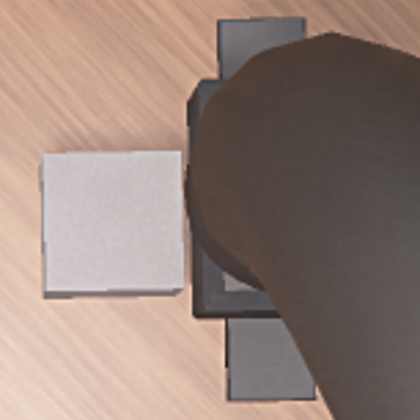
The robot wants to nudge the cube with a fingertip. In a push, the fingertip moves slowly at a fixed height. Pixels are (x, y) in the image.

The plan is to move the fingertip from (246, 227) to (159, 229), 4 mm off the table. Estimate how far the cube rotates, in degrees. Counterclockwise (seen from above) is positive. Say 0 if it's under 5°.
0
